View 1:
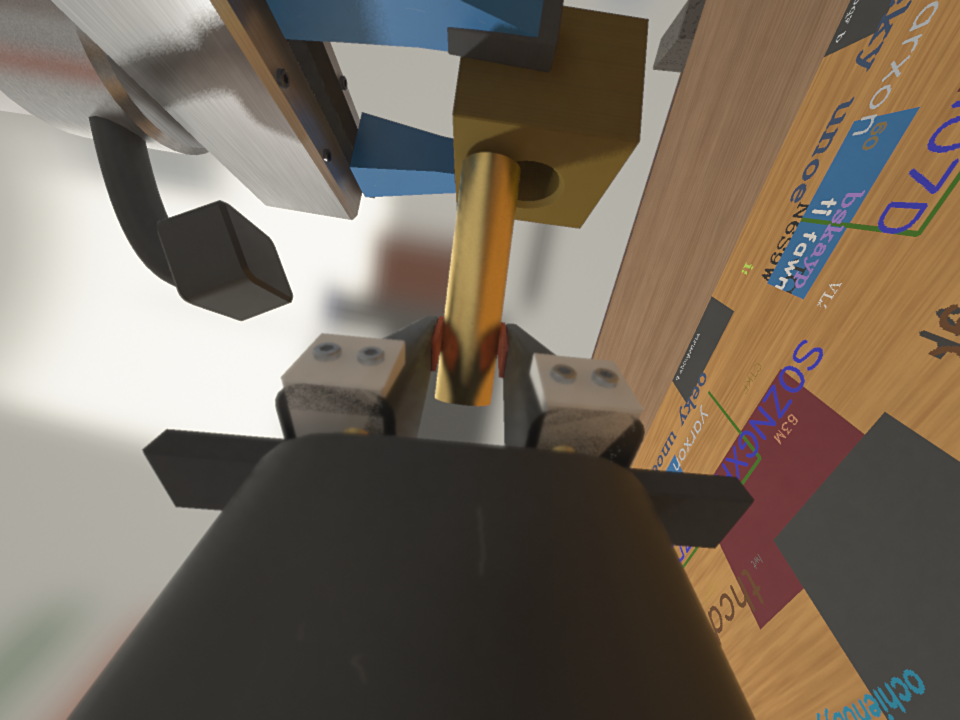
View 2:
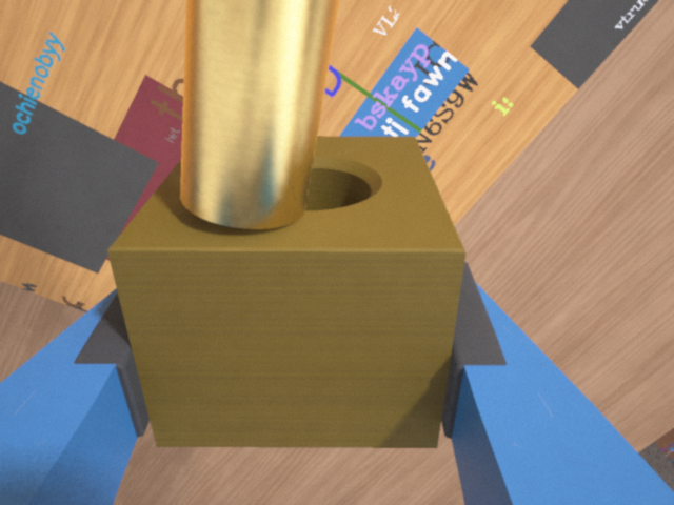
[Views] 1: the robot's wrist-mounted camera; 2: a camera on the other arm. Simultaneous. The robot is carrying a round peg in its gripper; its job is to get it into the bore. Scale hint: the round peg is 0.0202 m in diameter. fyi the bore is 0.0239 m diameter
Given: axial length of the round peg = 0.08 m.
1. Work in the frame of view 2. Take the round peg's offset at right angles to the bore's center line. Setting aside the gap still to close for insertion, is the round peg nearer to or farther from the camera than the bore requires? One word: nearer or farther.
nearer
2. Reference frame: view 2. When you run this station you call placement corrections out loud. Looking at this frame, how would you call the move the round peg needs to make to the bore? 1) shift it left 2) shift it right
2
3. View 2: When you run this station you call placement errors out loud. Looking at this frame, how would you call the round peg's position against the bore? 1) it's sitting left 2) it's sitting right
1
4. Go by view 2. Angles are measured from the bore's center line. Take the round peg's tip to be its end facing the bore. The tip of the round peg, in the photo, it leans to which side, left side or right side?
left
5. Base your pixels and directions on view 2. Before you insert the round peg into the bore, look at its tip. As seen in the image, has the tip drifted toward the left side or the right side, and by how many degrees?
The left side, 10 degrees
